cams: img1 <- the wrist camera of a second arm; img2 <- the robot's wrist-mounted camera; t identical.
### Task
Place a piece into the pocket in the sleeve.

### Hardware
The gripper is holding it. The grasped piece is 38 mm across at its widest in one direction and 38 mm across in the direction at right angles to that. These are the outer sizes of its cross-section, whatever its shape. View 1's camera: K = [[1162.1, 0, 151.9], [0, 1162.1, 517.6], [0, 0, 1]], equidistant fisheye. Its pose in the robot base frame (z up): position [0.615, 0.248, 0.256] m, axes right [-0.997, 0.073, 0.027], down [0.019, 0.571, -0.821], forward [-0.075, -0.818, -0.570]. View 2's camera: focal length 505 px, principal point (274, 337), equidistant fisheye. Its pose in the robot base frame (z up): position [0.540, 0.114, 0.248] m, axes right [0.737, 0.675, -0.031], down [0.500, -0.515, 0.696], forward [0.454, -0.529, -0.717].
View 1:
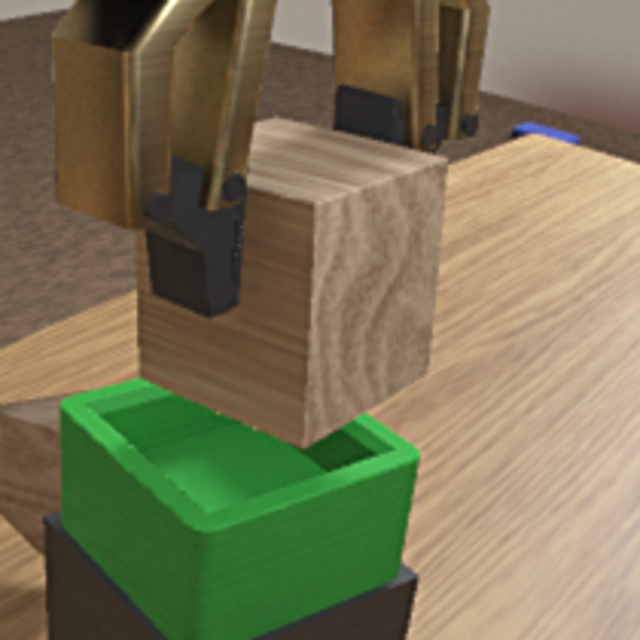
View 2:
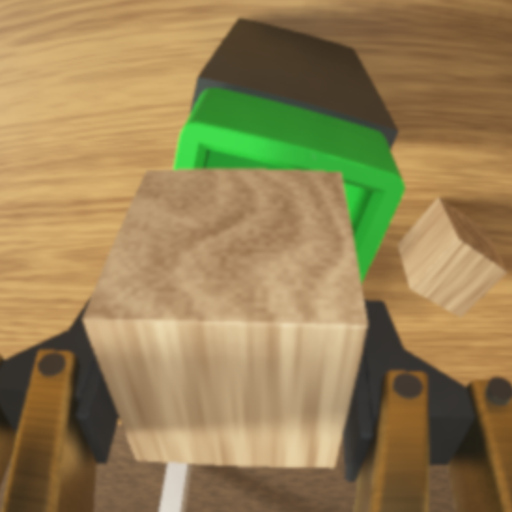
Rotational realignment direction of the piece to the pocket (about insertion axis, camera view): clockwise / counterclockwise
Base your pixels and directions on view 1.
clockwise
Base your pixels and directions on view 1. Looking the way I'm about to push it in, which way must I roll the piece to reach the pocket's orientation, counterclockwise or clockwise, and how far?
Clockwise, 14°.
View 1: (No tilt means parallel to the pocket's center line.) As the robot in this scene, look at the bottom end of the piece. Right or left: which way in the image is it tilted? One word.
right
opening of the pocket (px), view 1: (237, 425)
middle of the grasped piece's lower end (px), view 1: (285, 377)
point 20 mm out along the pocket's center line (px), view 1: (244, 329)
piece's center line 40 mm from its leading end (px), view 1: (293, 166)
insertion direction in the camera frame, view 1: [-0.03, 0.82, 0.57]
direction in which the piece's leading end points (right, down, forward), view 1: [0.01, 0.83, 0.55]
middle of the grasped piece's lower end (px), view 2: (244, 246)
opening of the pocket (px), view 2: (269, 243)
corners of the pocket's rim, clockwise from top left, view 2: (205, 152), (374, 195), (321, 317), (179, 286)
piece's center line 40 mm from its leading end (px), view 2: (229, 397)
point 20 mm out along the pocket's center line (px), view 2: (266, 295)
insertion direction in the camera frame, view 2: [0.03, -0.70, 0.72]
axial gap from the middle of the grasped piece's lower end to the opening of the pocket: 11.0 mm
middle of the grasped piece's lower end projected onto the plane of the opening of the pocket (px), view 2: (248, 220)
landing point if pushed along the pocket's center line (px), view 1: (280, 428)
